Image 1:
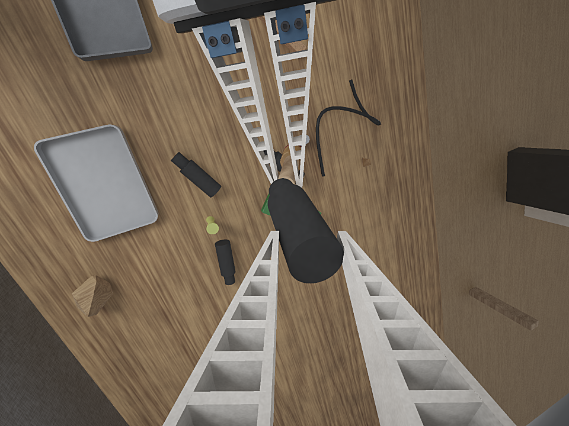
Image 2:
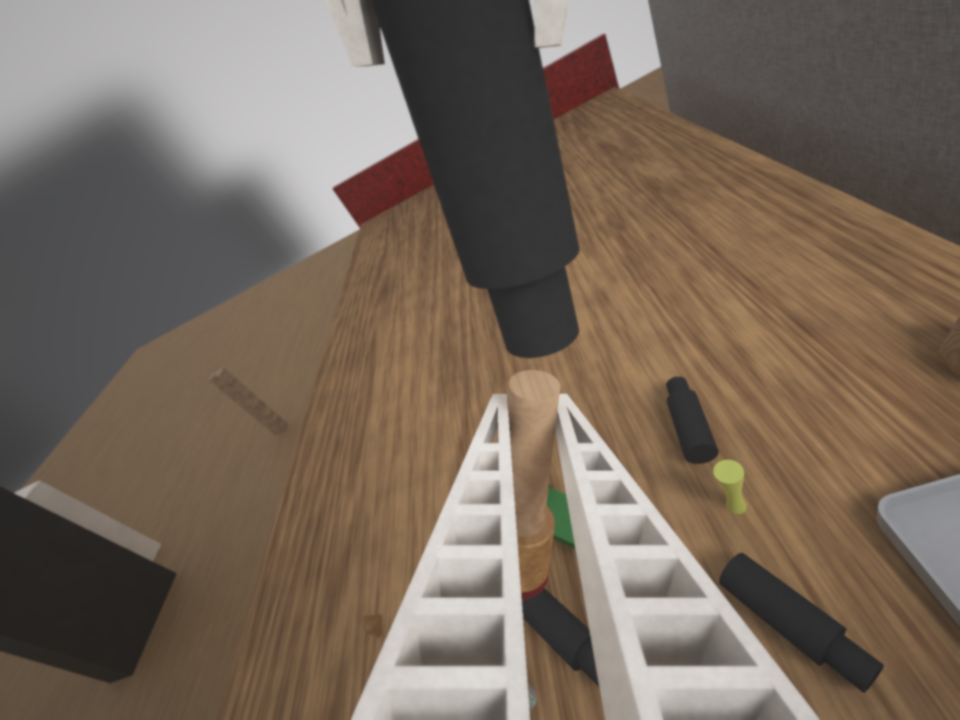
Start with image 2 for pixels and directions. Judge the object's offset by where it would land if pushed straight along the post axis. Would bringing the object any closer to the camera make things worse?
Yes
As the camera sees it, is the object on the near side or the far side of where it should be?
the near side
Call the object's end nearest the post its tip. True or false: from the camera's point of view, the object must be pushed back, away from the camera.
True
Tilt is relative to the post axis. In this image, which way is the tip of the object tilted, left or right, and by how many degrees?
Right, 17 degrees
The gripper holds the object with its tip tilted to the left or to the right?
The tip is tilted to the right.
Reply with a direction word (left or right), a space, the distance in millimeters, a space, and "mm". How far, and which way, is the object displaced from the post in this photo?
right 1.0 mm
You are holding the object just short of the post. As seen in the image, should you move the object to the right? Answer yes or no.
No
